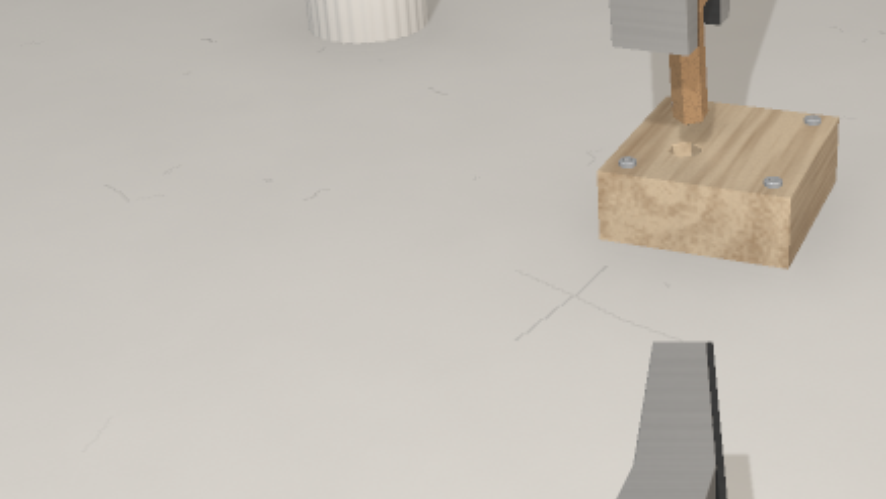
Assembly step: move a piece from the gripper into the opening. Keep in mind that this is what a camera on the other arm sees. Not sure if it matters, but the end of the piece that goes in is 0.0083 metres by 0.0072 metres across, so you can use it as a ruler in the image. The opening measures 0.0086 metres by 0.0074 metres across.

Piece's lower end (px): (690, 115)
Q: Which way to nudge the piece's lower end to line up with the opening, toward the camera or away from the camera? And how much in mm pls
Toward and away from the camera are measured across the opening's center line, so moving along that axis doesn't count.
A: Away, 6.0 mm
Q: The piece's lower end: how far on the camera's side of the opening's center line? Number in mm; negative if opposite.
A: 6.0
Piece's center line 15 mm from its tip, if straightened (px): (690, 54)
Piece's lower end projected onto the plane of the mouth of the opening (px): (690, 160)
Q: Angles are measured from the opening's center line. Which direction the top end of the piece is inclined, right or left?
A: It is inclined to the left.
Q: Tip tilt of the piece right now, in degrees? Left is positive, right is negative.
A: -3°
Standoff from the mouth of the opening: 11.4 mm
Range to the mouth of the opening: 32.6 cm
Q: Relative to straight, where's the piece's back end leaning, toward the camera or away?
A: It's leaning toward the camera.
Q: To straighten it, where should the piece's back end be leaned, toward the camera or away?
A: It should be leaned away from the camera.
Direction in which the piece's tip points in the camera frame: [0.07, 0.77, 0.63]
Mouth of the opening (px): (685, 149)
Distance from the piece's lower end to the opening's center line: 6.1 mm
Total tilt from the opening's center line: 15°
